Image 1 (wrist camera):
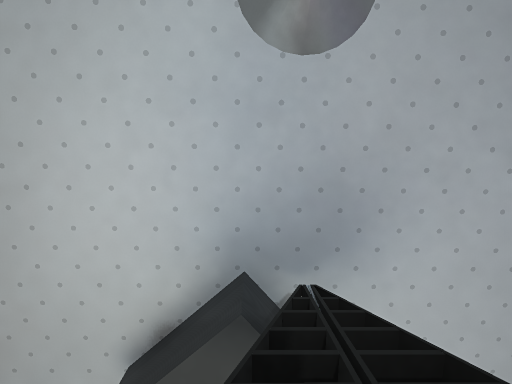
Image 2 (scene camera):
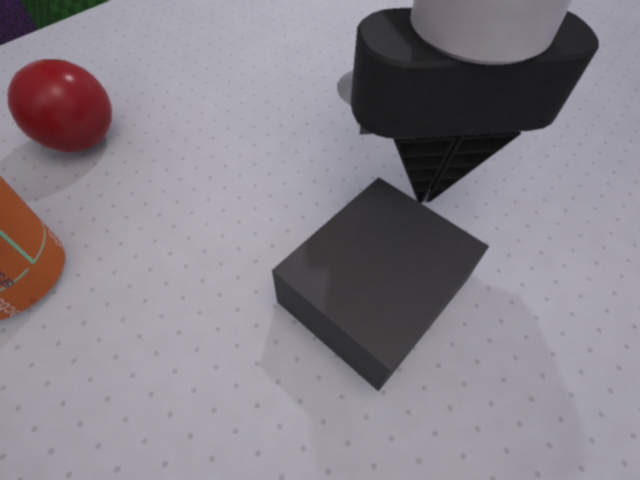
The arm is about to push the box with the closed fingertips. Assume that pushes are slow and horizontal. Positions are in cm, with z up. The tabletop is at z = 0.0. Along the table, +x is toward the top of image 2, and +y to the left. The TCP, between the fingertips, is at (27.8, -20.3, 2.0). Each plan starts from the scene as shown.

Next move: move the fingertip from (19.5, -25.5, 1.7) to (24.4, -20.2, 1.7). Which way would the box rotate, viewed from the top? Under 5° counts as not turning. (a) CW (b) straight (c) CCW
c

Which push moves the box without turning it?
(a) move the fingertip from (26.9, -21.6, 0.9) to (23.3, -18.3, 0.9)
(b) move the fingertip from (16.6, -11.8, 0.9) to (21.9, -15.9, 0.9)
(a)

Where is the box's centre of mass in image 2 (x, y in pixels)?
(378, 275)
